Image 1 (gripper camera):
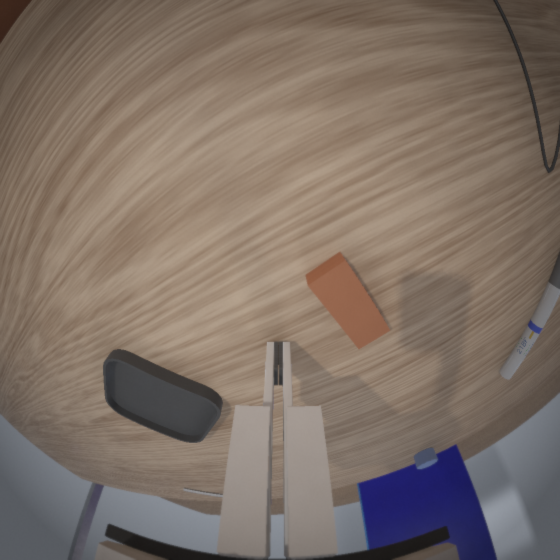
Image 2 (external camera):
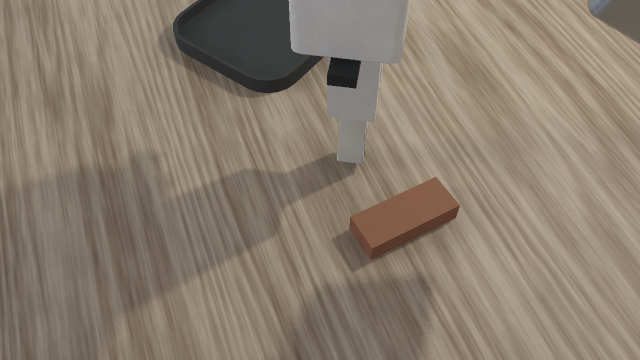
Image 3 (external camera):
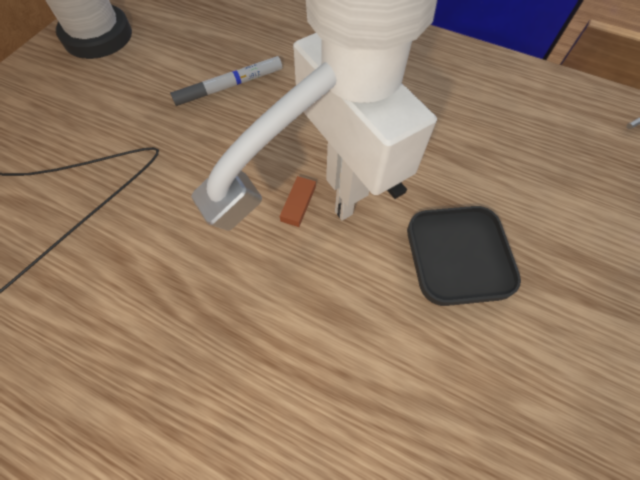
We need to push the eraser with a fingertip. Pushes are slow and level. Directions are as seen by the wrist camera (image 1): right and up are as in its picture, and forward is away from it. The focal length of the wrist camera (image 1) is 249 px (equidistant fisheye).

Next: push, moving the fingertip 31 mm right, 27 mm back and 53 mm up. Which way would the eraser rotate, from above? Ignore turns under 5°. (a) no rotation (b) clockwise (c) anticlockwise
b

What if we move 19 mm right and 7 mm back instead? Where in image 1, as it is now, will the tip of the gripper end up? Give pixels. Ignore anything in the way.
(313, 352)
